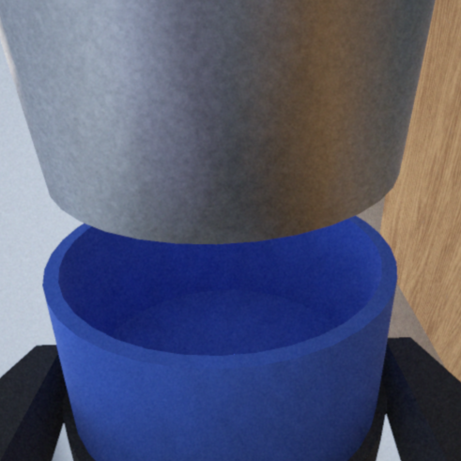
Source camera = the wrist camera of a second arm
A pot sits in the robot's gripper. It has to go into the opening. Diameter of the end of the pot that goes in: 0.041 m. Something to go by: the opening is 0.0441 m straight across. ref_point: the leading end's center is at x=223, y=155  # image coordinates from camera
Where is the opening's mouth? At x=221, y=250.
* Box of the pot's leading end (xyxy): [47, 106, 397, 243]
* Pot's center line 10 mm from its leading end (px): x=219, y=69
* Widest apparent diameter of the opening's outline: 322 px
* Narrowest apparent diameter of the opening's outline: 163 px
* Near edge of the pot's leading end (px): x=227, y=243
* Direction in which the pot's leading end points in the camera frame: [0.03, 0.85, 0.52]
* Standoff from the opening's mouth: 15.1 mm
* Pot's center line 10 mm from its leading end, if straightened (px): x=220, y=68
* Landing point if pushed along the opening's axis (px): x=226, y=262
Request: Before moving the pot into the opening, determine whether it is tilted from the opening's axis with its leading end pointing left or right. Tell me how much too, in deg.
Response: 1° right
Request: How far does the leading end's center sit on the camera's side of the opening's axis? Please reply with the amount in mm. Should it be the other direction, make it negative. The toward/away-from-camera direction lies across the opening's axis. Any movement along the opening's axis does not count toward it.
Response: 3.4
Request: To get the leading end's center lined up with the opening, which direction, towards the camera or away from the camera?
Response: Away
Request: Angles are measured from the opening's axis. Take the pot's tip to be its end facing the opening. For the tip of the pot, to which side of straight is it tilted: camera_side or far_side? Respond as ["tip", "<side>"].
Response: ["tip", "far_side"]
